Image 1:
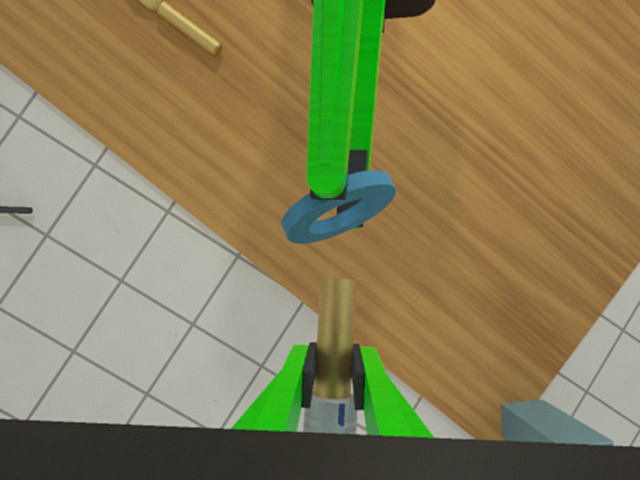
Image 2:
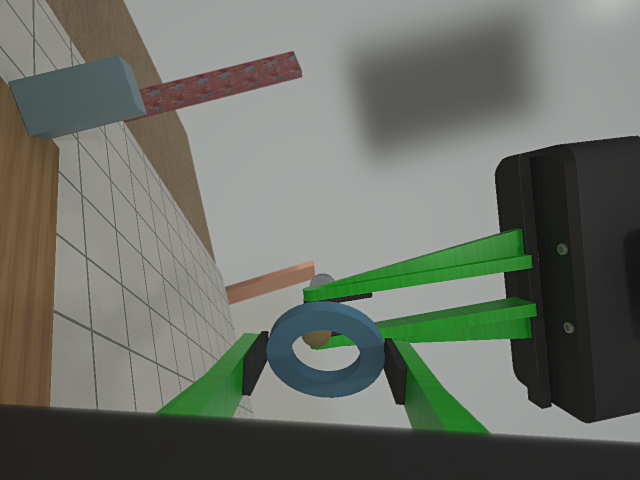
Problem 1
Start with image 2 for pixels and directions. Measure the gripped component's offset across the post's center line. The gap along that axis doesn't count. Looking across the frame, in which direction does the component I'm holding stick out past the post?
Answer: To the right.

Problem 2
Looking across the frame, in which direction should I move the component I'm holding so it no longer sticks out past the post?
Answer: To the left.

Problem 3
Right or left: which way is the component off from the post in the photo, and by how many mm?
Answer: Right, 4.1 mm

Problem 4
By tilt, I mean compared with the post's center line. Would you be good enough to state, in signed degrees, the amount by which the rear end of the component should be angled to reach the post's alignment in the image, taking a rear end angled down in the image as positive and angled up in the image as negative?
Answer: -27°

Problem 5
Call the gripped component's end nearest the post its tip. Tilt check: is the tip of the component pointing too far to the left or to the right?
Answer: right

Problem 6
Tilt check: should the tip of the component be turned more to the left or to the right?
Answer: left
